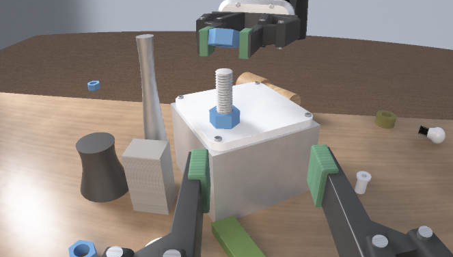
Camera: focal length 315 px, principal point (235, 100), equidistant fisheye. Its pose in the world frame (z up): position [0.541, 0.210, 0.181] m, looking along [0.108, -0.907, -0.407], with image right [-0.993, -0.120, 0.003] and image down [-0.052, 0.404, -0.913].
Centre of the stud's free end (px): (224, 70)
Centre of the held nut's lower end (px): (224, 46)
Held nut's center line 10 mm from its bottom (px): (225, 31)
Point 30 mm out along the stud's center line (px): (223, 27)
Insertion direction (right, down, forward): [0.00, 0.91, 0.41]
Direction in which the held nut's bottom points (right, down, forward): [-0.10, 0.99, 0.07]
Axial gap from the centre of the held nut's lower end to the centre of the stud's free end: 17.3 mm
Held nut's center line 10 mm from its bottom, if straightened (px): (223, 31)
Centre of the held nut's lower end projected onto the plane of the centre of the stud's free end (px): (224, 70)
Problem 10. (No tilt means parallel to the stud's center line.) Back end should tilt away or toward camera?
toward
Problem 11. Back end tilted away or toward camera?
away
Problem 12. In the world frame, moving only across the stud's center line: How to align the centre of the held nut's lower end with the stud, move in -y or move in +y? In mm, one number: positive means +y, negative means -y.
0.2
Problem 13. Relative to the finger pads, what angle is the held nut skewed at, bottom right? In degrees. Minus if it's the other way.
-1
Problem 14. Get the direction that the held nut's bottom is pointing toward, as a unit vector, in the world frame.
[0.05, 0.35, -0.94]
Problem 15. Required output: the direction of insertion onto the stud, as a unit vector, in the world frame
[0.00, 0.00, -1.00]
